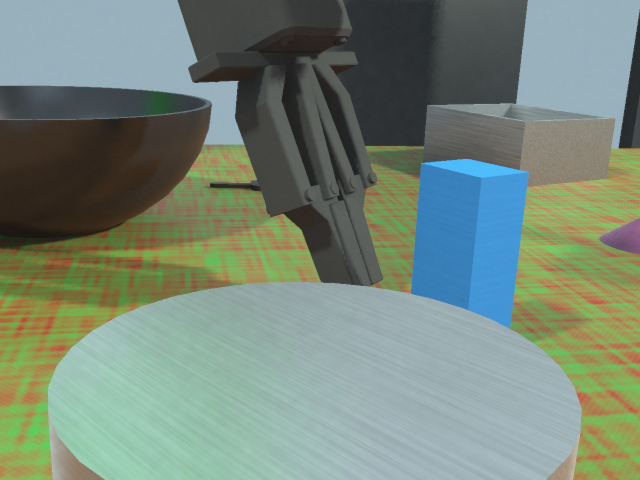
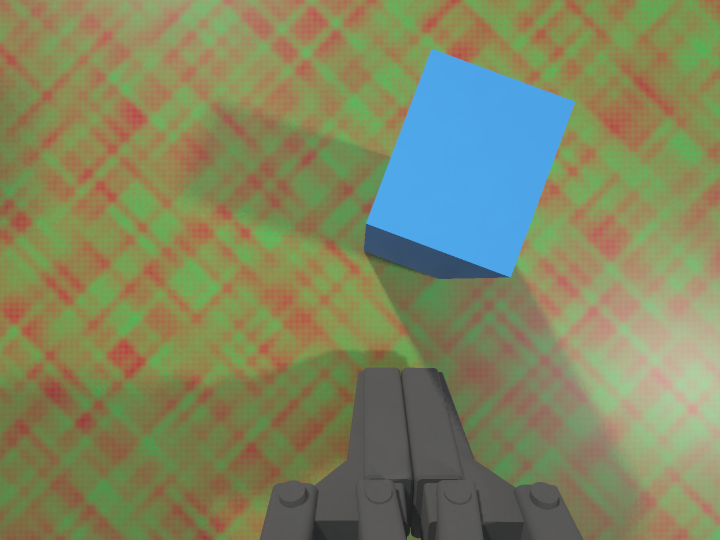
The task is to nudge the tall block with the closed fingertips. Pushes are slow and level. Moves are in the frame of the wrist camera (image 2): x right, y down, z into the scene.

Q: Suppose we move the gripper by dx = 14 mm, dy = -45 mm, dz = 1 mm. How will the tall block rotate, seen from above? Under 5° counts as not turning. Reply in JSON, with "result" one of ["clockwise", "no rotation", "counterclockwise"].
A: {"result": "counterclockwise"}
